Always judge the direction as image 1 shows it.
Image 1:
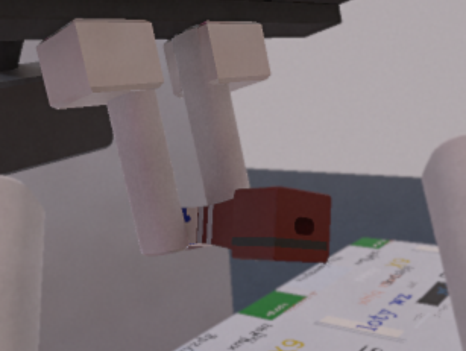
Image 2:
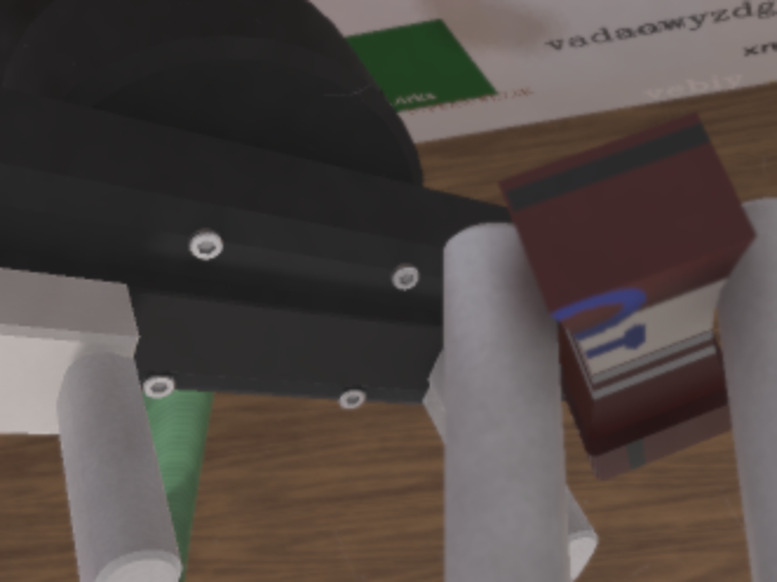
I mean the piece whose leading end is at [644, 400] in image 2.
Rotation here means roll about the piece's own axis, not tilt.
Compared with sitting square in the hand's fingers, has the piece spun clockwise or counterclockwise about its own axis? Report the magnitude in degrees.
17 degrees clockwise
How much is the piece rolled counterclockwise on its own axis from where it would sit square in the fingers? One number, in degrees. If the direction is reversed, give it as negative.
-17
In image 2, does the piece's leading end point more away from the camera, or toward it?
Away
